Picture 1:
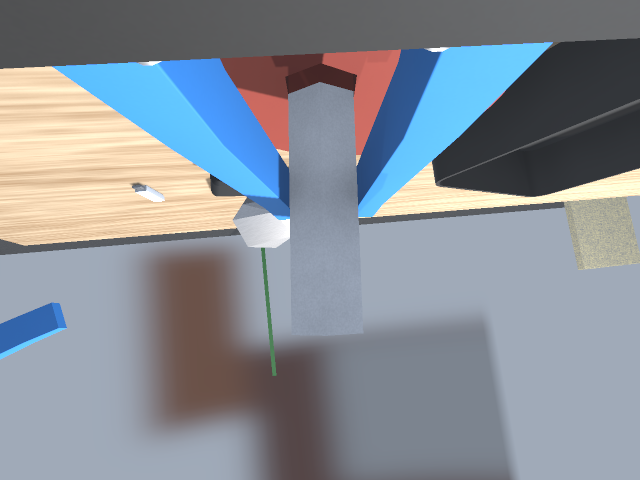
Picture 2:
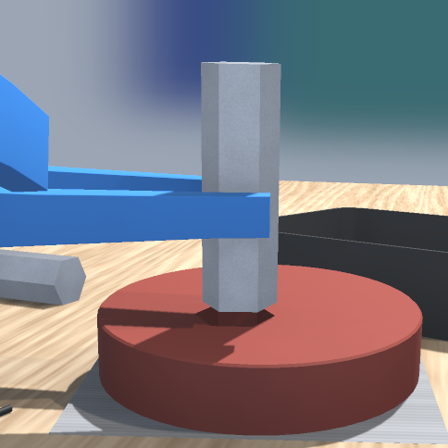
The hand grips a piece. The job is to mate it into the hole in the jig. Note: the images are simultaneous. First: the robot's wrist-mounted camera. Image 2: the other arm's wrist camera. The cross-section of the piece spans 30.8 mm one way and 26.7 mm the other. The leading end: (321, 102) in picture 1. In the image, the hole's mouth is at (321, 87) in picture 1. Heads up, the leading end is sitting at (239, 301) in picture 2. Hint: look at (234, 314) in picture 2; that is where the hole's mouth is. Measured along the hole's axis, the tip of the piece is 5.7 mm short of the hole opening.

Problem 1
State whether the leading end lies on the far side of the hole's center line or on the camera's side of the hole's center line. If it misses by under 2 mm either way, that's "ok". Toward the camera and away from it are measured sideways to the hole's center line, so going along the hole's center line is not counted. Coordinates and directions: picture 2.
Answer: ok
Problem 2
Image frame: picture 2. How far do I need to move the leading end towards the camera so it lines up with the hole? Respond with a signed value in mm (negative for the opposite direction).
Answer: -0.2
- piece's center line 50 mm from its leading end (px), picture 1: (324, 216)
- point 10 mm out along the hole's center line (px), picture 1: (321, 109)
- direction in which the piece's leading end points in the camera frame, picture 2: [-0.02, 0.97, 0.23]
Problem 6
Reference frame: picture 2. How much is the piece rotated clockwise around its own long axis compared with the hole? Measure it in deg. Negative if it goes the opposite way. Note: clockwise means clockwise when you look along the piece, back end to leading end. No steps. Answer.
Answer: -2
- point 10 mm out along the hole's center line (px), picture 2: (234, 291)
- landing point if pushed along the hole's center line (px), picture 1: (321, 89)
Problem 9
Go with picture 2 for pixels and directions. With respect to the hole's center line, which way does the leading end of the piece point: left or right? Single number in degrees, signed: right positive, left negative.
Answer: 0
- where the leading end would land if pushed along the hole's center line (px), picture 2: (239, 314)
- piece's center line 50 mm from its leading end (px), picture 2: (240, 181)
